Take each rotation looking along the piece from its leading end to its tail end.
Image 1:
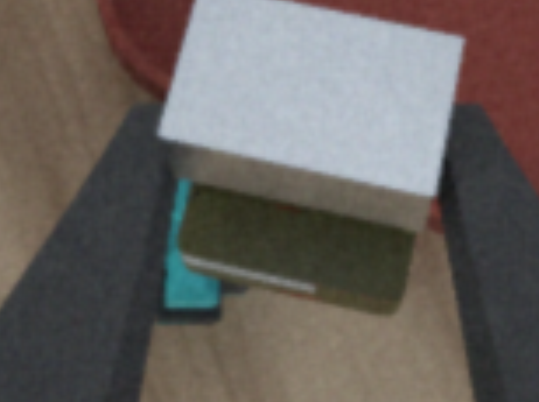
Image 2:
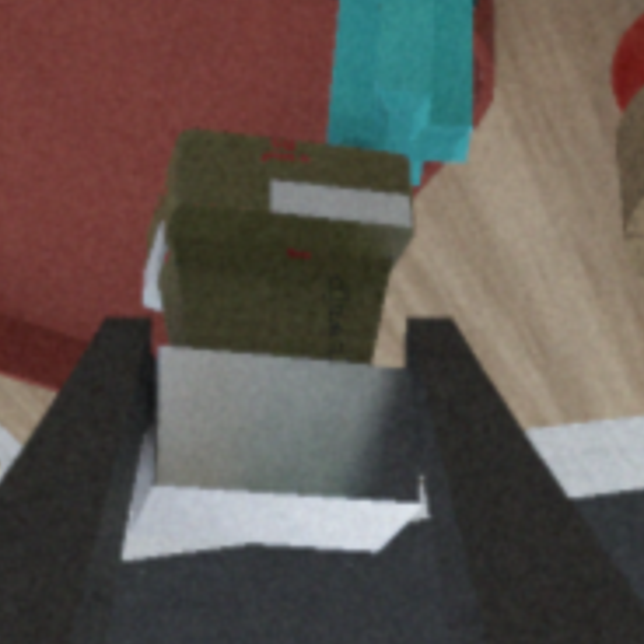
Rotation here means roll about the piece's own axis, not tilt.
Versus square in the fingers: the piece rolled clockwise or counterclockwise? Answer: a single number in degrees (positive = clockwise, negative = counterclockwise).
-12.7
